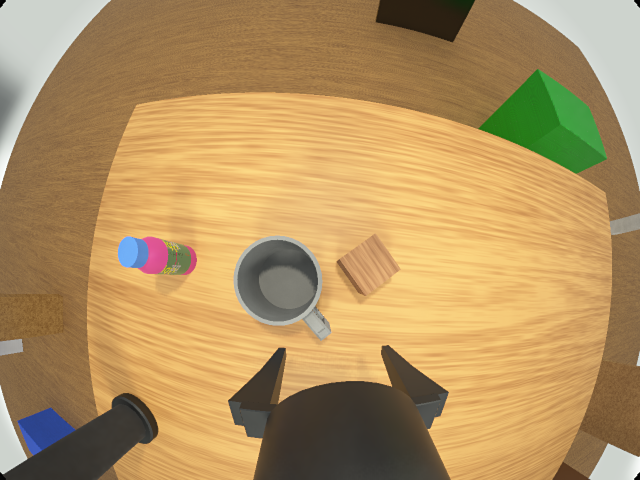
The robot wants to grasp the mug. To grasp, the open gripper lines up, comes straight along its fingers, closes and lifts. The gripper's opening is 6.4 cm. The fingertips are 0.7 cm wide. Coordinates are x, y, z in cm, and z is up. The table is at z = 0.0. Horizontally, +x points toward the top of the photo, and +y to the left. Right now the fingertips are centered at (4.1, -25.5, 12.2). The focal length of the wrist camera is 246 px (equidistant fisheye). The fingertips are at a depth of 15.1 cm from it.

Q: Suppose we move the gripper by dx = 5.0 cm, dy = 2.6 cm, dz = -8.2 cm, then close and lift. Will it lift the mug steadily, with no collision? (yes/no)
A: yes

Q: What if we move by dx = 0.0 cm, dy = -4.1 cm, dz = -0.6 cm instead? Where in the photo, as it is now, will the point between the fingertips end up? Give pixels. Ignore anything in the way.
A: (391, 346)

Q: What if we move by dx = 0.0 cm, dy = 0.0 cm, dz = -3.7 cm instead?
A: (331, 338)

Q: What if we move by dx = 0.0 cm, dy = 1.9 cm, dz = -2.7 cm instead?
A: (306, 341)

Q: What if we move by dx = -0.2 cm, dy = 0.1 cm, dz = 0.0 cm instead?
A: (332, 355)

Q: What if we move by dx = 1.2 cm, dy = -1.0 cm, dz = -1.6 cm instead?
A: (347, 329)

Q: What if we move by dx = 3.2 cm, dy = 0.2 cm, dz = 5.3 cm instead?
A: (338, 321)

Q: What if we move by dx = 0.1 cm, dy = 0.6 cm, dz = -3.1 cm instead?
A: (324, 338)

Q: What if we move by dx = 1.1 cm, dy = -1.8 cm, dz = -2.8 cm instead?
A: (355, 327)
